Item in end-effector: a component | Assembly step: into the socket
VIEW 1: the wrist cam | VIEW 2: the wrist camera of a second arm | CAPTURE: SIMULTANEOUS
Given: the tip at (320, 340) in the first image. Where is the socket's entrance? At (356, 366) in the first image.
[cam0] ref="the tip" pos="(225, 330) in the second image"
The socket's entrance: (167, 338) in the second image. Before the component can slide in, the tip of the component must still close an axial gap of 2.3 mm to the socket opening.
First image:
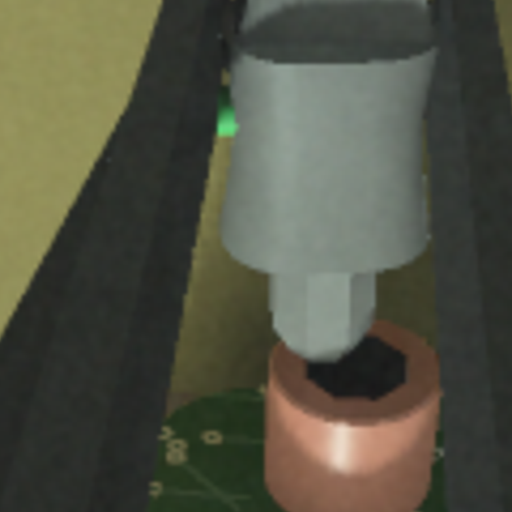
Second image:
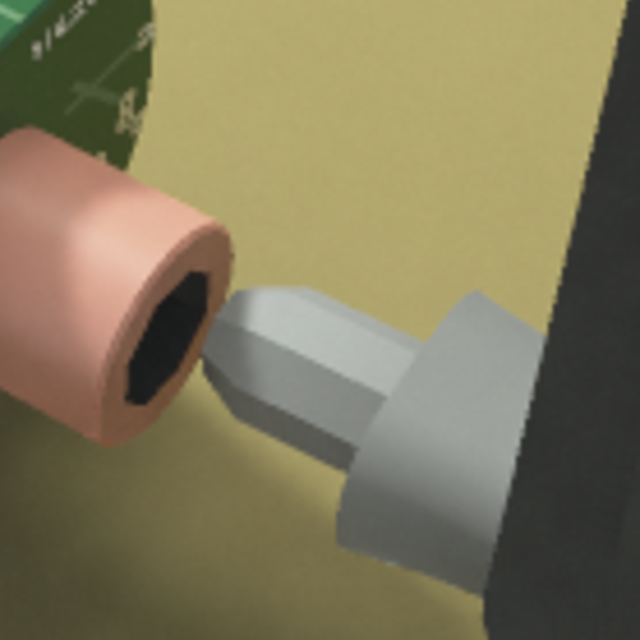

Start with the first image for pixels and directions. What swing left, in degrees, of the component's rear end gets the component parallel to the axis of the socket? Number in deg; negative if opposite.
-1
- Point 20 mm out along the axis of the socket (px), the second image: (435, 482)
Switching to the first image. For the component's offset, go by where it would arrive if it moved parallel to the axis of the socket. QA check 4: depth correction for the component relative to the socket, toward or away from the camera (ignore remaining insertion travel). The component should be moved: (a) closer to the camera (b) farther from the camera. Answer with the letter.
a
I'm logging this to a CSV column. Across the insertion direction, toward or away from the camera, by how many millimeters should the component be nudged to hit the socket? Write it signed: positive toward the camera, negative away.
1
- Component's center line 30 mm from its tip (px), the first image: (329, 72)
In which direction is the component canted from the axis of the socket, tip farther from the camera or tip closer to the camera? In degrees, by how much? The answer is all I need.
Farther, 2°
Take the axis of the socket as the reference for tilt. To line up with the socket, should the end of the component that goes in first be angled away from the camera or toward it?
toward
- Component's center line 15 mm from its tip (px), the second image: (427, 428)
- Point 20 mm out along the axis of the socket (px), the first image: (370, 195)
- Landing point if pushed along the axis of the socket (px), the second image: (196, 315)
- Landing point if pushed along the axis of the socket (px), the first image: (319, 358)
